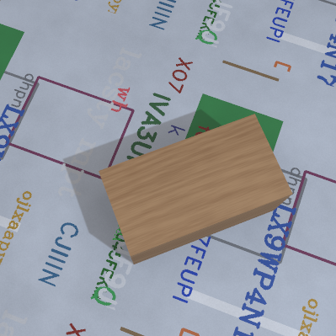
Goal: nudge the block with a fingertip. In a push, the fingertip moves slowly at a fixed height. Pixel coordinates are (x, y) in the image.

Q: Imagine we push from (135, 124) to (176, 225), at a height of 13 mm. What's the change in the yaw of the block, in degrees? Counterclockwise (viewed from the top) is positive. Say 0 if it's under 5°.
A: 43

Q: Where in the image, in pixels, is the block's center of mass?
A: (192, 192)

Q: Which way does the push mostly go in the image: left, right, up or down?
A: down
